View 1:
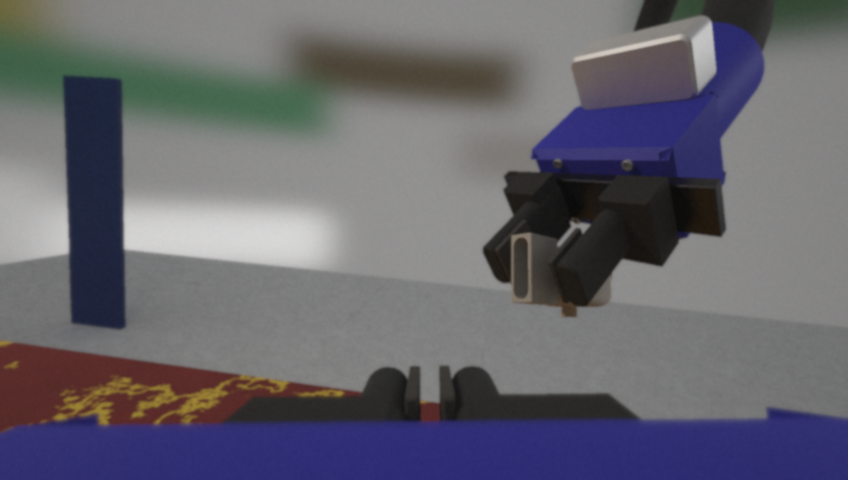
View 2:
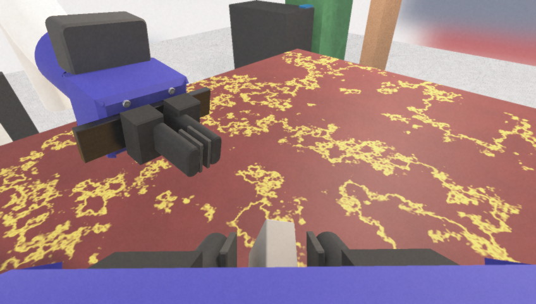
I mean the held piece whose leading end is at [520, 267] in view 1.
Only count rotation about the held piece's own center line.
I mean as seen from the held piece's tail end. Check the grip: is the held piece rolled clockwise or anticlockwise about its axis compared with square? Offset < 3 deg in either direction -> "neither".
Clockwise
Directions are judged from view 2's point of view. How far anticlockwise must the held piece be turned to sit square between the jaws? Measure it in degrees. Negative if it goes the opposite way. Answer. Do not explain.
15
